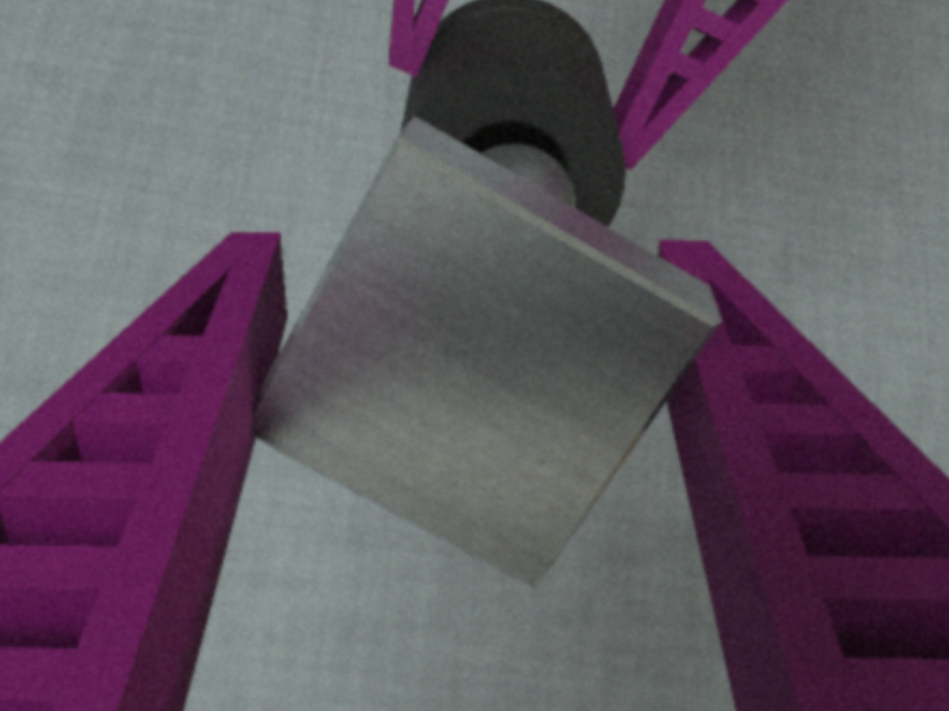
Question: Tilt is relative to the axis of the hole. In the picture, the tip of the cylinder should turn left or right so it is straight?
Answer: left
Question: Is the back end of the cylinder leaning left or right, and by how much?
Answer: Left, 4°
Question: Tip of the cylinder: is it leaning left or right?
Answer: Right.
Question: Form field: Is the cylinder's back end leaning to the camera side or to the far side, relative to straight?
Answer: The back end leans 13° to the camera side.
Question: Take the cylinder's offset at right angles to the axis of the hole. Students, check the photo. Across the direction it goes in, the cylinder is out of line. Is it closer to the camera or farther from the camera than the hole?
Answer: Closer
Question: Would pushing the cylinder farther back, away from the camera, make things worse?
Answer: No
